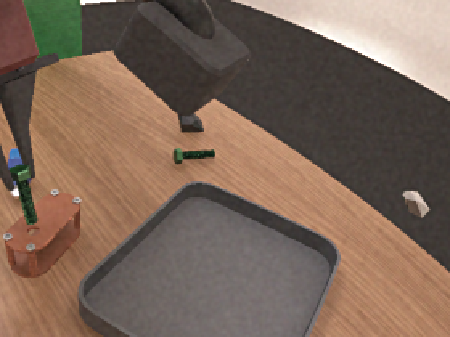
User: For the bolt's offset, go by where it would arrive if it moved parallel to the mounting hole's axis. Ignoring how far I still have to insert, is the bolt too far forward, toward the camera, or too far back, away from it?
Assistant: It's too far back.

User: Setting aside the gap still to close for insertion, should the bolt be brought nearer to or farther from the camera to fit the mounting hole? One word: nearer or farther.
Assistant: nearer

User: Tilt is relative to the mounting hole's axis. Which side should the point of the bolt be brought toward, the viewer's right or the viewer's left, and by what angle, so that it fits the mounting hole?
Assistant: The viewer's left, 7°

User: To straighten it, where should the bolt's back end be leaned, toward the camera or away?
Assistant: It should be leaned toward the camera.

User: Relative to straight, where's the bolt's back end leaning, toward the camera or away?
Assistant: It's leaning away from the camera.

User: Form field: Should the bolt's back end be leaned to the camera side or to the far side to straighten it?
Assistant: The back end should be leaned 10° to the camera side.
